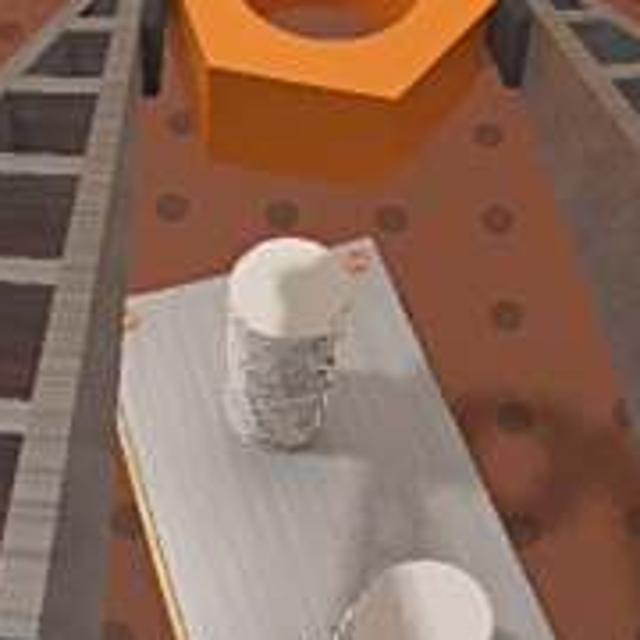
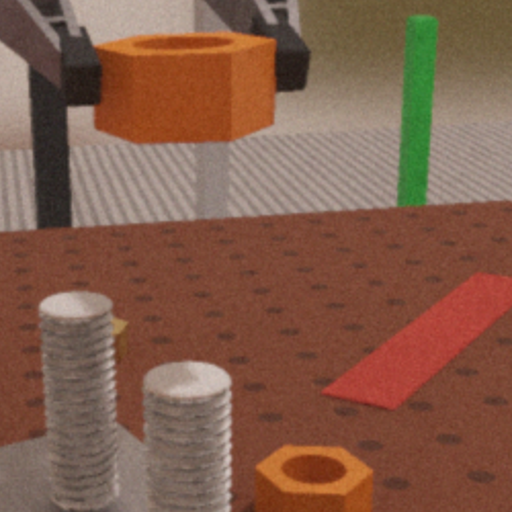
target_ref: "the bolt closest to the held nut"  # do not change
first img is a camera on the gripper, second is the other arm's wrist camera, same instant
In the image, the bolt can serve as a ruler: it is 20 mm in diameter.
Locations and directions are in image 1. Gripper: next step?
It's lined up and straight, so push it straight on.

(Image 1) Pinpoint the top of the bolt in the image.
(291, 286)

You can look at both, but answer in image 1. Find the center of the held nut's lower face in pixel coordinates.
(317, 69)

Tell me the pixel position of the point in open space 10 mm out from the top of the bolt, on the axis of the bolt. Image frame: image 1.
(295, 257)

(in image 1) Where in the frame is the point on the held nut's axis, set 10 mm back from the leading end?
(323, 13)

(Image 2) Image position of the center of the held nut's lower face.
(183, 127)

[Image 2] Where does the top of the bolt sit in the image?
(186, 377)

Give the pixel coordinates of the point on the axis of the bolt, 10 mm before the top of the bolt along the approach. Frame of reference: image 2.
(185, 335)

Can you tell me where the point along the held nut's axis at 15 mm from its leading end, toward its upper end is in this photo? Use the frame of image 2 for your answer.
(182, 53)

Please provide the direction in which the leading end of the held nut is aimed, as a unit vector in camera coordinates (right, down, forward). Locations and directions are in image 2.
[0.04, 0.93, 0.36]

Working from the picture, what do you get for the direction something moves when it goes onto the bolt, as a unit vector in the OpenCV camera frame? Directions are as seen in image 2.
[0.04, 0.93, 0.36]

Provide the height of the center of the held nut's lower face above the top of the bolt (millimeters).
55.7 mm

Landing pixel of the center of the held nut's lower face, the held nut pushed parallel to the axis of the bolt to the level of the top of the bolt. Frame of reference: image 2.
(186, 377)

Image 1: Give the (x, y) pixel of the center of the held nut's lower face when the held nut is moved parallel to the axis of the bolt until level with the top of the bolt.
(291, 285)
